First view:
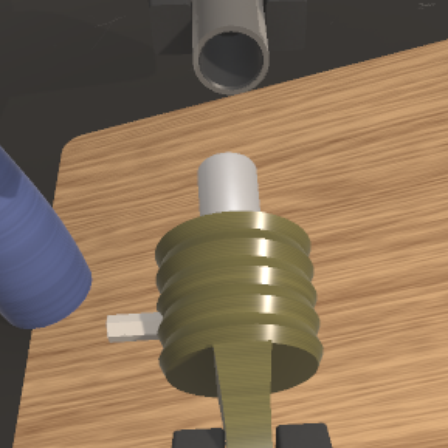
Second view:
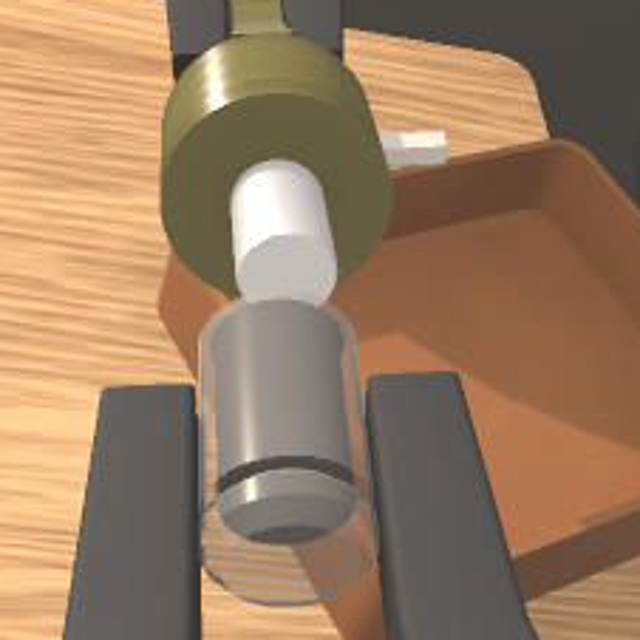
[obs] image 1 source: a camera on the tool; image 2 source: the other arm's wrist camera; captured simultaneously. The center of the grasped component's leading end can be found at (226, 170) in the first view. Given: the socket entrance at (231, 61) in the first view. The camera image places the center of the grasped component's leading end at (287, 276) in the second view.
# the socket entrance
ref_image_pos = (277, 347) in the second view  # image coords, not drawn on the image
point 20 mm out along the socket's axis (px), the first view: (235, 117)
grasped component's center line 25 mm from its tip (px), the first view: (234, 271)
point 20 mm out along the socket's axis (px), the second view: (269, 225)
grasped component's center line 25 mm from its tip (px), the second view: (275, 189)
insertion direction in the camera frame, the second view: [0.06, 0.67, -0.74]
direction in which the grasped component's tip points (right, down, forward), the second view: [0.08, 0.48, -0.87]
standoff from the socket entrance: 2.29 cm
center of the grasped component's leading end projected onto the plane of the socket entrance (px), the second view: (297, 414)
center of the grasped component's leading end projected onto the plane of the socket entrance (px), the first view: (223, 105)
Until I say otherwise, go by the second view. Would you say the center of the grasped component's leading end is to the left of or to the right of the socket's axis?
right
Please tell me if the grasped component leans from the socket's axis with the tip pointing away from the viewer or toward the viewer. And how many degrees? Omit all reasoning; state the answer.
14° toward
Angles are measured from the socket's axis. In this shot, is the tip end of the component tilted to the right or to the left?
It's tilted to the right.
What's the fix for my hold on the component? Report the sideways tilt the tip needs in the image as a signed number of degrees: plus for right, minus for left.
-2°
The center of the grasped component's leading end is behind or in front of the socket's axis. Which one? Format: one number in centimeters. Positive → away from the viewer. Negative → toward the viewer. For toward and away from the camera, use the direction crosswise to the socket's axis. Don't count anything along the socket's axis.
1.12
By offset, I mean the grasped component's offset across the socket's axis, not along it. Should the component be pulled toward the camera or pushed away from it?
pulled
